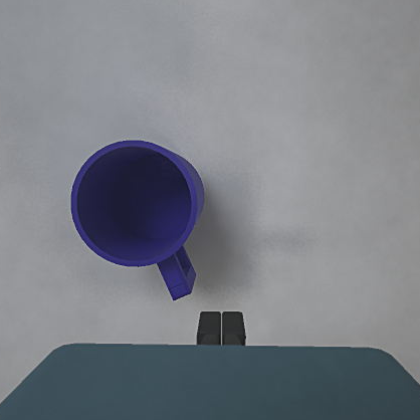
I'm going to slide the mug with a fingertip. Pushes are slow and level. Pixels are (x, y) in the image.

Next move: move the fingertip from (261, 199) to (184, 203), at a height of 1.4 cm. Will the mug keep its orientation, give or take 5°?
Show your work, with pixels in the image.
In the image, it goes mostly left.
The center of mass is at (153, 207). Projected to the push's height, it's at (158, 205).
The push's line passes through the center of mass.
Pushing left, through the center of mass, slides it with almost no turn.
Answer: Yes
